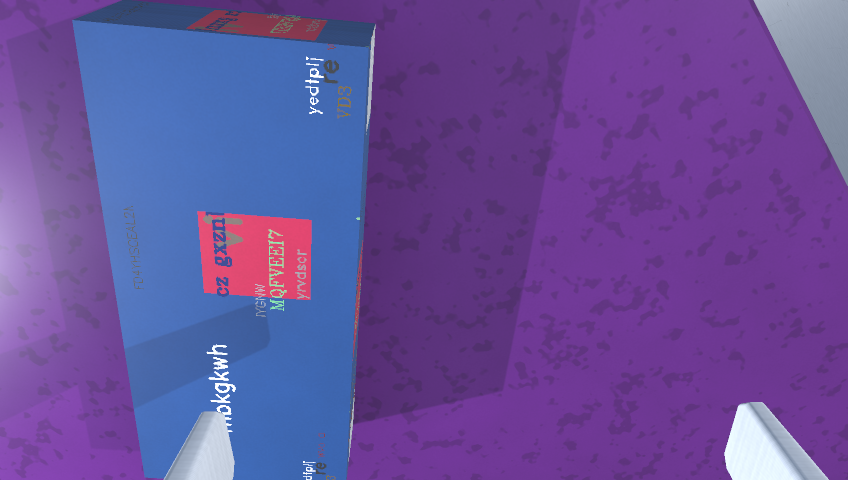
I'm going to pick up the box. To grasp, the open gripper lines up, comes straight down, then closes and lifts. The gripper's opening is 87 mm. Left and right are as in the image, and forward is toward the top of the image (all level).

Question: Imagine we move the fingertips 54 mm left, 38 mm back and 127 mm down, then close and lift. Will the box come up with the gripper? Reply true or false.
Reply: false

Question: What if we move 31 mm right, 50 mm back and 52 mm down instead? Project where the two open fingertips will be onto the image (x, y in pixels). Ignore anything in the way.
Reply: (413, 428) and (723, 423)
